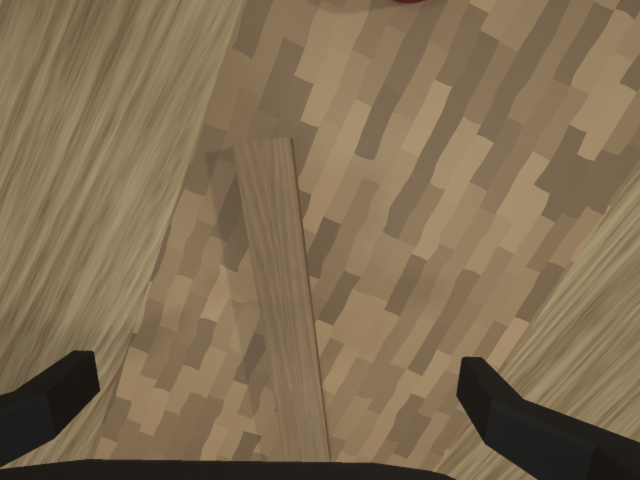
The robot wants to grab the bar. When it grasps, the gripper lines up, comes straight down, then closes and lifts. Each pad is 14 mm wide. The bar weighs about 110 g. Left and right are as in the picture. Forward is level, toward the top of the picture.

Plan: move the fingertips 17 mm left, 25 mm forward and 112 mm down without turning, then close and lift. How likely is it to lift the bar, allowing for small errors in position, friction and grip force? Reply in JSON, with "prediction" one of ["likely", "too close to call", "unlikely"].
{"prediction": "too close to call"}

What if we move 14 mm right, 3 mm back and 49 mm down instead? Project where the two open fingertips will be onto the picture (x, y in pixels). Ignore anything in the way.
[204, 307] and [442, 311]

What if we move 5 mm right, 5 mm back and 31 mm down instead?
[164, 332] and [436, 336]

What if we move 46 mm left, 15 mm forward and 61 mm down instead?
[80, 260] and [308, 264]

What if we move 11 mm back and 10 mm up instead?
[79, 428] and [469, 434]

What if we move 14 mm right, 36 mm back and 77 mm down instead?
[226, 339] and [418, 342]

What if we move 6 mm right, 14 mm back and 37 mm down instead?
[176, 343] and [431, 347]

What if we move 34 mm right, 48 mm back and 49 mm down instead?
[255, 392] and [476, 396]
